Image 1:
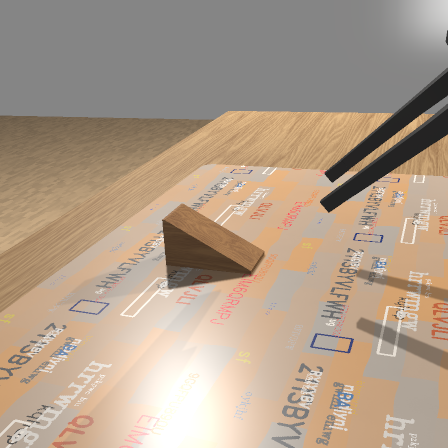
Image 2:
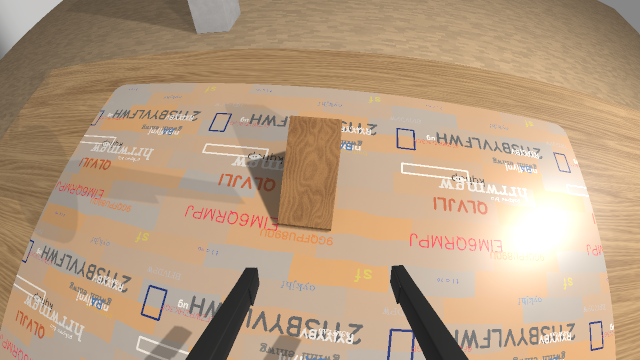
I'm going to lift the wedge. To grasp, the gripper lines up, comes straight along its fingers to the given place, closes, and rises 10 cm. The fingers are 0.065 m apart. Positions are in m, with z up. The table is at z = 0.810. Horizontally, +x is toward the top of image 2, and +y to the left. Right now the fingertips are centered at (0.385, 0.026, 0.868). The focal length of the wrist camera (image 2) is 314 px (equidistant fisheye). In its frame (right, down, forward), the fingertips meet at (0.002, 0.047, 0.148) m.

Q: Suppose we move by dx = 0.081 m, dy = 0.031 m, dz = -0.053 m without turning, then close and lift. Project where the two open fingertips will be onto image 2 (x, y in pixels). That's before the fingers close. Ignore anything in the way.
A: (242, 191) and (326, 190)

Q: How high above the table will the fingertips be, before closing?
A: 0.005 m

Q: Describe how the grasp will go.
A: A finger hits the wedge on the way in.
